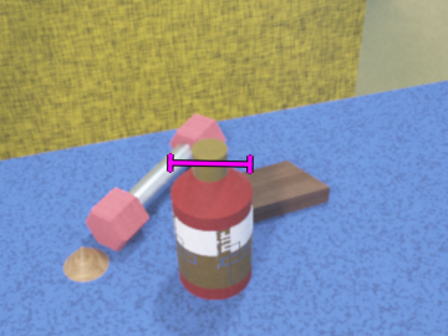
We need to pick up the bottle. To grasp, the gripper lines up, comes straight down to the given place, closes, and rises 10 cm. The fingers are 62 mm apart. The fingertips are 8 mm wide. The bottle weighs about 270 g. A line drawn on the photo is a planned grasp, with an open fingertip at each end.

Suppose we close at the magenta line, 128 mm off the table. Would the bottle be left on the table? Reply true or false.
false
